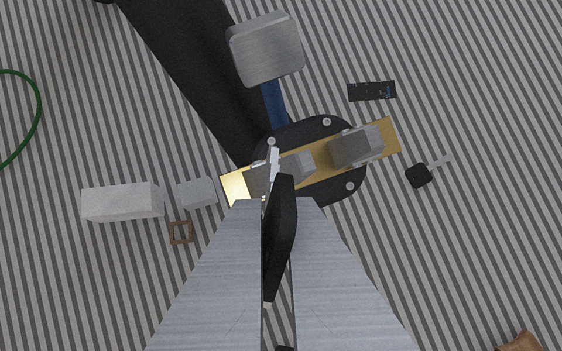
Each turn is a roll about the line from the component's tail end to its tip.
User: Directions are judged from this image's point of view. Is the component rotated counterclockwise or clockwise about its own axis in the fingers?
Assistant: clockwise
